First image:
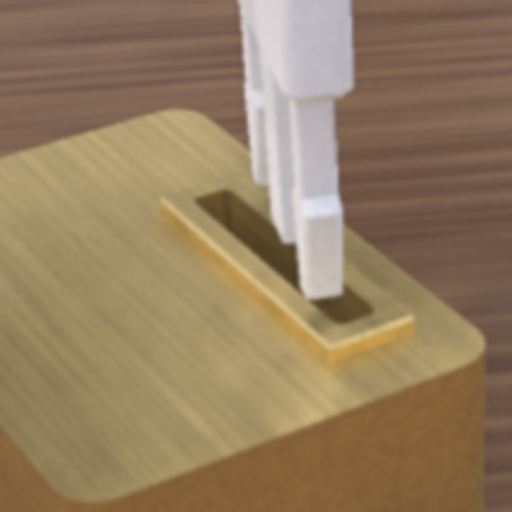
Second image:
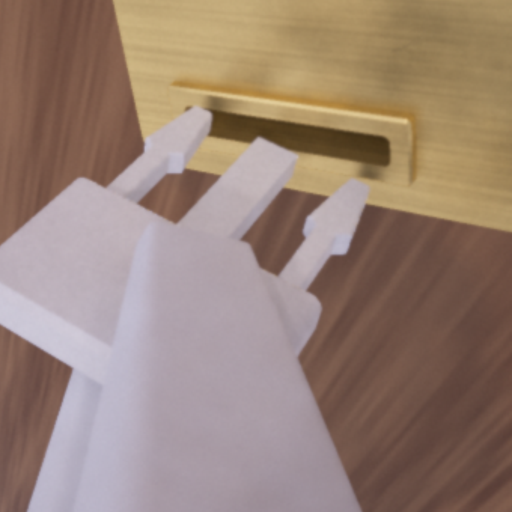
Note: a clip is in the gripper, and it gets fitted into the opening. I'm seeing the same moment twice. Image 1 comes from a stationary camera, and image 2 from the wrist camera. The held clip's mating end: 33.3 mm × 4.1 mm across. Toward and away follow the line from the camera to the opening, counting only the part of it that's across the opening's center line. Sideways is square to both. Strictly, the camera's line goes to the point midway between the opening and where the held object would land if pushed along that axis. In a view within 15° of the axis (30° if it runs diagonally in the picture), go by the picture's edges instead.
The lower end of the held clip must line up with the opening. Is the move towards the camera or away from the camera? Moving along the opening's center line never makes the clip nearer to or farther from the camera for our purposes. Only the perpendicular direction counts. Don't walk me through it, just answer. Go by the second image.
Towards
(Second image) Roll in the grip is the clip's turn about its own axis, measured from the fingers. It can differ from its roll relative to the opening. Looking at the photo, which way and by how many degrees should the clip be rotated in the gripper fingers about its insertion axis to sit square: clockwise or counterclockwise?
clockwise, 18°
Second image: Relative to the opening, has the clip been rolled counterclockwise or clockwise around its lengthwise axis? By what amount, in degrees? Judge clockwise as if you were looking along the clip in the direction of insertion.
Clockwise, 18 degrees
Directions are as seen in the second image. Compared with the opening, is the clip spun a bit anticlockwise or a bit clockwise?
clockwise
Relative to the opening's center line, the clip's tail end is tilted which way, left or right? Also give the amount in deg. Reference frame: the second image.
0 degrees
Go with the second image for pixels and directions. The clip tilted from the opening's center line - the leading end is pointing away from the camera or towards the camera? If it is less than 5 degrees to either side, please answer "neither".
neither
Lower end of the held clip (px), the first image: [295, 230]
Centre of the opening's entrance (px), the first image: [280, 253]
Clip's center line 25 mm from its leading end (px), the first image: [282, 23]
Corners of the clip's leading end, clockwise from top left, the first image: [252, 173], [285, 168], [343, 294], [306, 299]
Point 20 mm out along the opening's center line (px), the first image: [269, 91]
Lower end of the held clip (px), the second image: [276, 154]
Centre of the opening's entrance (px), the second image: [281, 134]
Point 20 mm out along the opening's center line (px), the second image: [216, 207]
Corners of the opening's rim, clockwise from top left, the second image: [183, 105], [390, 136], [391, 168], [188, 133]
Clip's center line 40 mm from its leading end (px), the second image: [126, 325]
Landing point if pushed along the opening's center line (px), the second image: [283, 147]
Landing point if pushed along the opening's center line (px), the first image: [296, 247]
